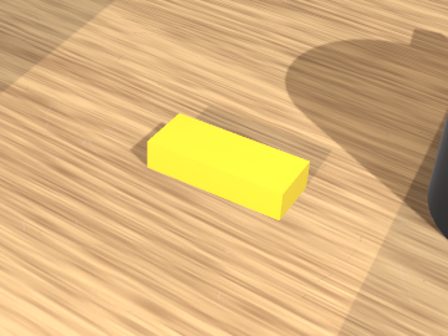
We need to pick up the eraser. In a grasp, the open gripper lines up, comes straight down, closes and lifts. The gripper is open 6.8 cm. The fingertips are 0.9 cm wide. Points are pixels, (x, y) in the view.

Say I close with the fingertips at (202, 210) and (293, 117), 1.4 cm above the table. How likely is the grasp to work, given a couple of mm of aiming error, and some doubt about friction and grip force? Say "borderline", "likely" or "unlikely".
borderline
